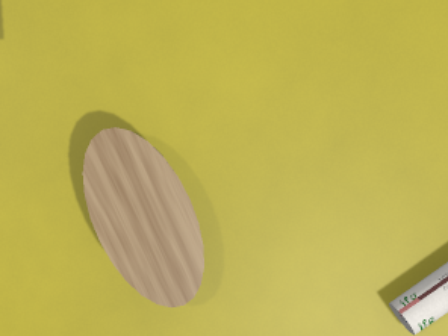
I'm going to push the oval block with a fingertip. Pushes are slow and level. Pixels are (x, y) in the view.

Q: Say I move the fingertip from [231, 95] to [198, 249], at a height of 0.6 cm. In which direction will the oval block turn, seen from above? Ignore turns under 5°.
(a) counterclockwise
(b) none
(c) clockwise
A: c
